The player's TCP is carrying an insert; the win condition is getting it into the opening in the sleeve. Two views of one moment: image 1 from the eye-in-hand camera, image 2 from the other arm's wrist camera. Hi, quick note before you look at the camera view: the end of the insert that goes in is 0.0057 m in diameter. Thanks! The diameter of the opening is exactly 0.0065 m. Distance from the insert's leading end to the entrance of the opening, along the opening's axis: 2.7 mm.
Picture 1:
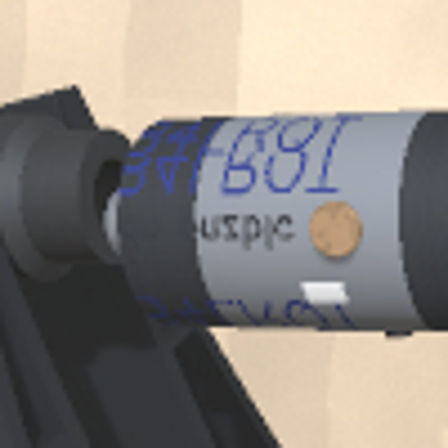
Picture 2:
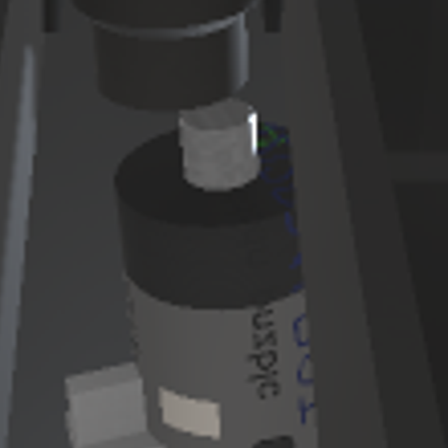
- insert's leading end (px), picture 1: [123, 221]
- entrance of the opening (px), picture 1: [113, 196]
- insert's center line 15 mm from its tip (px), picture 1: [281, 222]
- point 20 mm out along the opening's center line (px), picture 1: [324, 191]
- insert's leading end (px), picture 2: [216, 114]
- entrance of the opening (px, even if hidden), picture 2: [171, 77]
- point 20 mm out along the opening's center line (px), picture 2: [181, 303]
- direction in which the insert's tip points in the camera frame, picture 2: [-0.09, -0.94, -0.33]
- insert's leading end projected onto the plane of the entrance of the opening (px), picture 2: [215, 82]
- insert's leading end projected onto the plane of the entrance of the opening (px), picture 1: [96, 222]
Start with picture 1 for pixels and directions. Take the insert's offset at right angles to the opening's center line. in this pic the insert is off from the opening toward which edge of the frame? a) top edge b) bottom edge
b
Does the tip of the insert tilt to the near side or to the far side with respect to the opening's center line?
far side
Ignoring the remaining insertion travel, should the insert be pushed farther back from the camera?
Yes.
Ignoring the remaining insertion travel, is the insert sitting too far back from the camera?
No.
